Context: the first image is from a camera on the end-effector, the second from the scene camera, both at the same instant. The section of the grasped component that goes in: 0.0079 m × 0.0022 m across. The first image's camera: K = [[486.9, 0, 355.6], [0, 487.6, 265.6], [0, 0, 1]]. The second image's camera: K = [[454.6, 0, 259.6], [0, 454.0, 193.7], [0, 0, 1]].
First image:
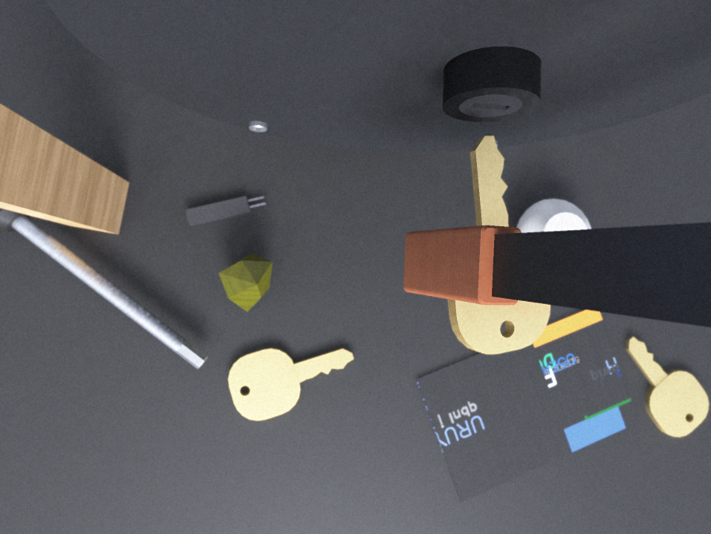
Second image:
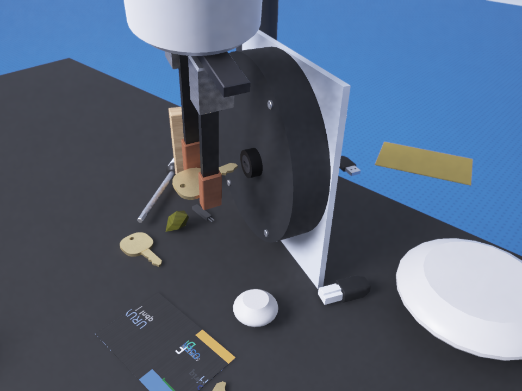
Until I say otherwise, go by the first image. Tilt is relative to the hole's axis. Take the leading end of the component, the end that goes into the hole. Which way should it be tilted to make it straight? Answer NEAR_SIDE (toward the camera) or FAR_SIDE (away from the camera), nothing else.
FAR_SIDE
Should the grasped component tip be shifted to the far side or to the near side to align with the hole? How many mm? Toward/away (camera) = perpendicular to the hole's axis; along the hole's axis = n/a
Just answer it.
far side, 0.3 mm
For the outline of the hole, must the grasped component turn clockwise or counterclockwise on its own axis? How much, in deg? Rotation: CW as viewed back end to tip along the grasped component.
counterclockwise, 13 deg
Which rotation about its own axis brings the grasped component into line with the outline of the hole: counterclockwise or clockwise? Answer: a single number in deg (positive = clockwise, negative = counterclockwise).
-13
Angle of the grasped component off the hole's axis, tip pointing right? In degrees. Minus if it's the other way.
-6
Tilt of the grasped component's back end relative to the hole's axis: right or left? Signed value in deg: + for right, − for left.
6
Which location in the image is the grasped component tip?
[486, 137]
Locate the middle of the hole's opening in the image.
[490, 106]
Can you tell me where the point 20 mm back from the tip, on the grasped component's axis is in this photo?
[494, 225]
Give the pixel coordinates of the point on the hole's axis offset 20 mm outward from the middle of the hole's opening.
[487, 194]
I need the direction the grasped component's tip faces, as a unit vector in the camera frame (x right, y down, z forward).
[-0.10, -0.99, -0.06]
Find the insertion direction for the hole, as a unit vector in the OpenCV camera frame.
[0.04, -1.00, 0.04]
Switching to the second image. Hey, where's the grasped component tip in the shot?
[236, 165]
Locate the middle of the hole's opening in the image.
[245, 164]
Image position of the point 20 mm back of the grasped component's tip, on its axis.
[212, 175]
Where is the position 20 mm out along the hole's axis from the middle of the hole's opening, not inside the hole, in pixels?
[220, 169]
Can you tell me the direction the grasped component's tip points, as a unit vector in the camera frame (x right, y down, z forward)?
[0.83, -0.37, 0.42]
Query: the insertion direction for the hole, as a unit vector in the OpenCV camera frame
[0.91, -0.23, 0.36]
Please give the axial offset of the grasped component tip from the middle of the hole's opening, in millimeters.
7.1 mm
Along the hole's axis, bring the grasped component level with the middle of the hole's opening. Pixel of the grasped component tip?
[245, 163]
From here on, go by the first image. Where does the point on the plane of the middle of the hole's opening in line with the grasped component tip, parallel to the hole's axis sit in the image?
[487, 106]
